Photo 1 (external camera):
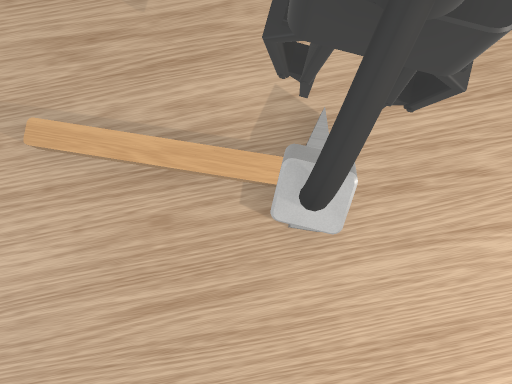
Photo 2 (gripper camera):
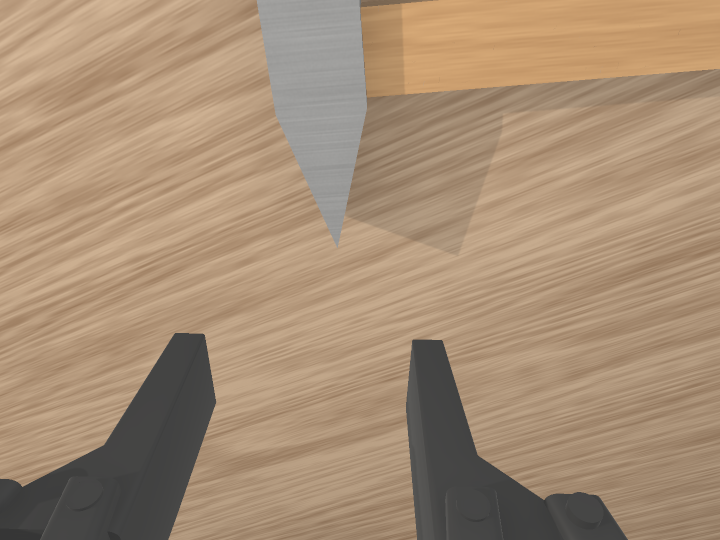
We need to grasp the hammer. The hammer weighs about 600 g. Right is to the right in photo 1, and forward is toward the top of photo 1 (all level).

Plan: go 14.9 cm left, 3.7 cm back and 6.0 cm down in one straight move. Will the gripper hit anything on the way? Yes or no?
No
